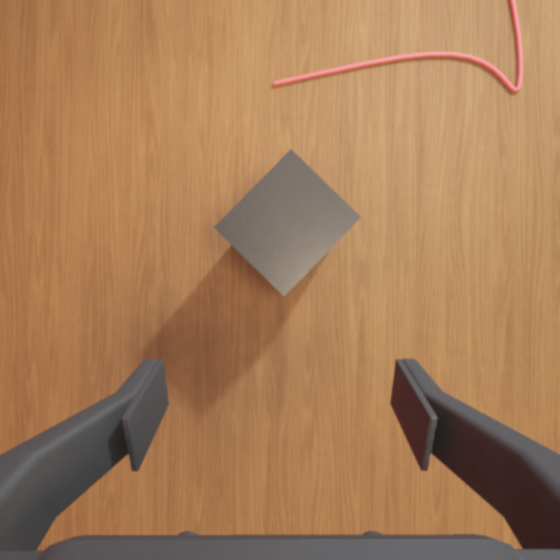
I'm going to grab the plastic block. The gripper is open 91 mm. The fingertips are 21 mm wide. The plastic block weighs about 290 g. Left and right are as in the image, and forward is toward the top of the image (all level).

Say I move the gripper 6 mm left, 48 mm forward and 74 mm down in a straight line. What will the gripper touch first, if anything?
Nothing
